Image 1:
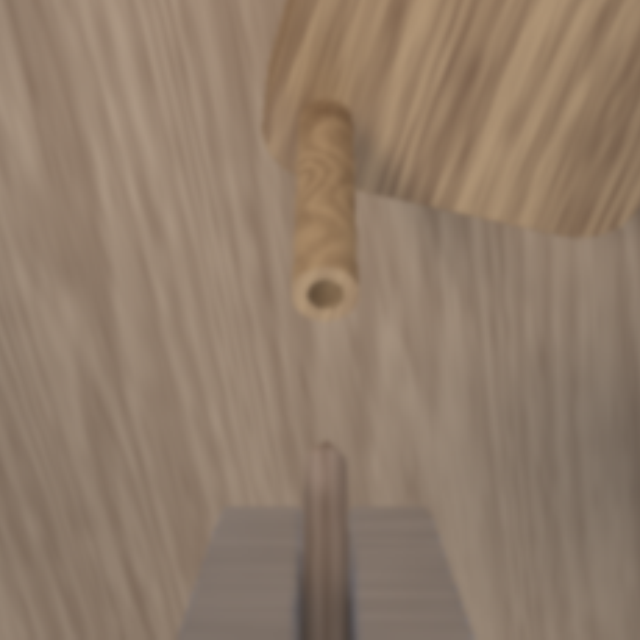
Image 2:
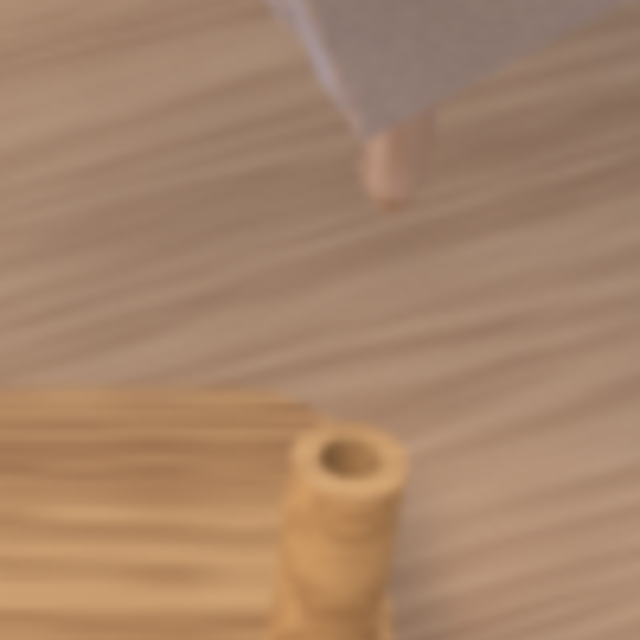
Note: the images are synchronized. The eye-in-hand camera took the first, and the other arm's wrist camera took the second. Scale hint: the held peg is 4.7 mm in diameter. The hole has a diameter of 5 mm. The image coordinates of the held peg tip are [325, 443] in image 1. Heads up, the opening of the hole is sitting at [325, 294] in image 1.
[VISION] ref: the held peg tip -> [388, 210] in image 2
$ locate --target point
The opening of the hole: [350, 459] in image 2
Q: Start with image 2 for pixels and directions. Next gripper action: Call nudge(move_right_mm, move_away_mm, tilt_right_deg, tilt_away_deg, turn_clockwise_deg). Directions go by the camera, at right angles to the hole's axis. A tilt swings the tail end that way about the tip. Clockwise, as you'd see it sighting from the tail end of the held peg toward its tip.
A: nudge(-0.1, -0.1, 0, 0, 0)
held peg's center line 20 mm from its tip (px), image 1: [325, 608]
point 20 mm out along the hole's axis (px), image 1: [325, 411]
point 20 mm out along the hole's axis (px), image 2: [380, 260]
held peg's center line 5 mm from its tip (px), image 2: [396, 156]
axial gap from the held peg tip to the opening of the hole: 24.7 mm
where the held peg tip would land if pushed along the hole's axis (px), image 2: [351, 458]
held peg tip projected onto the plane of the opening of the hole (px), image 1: [325, 295]
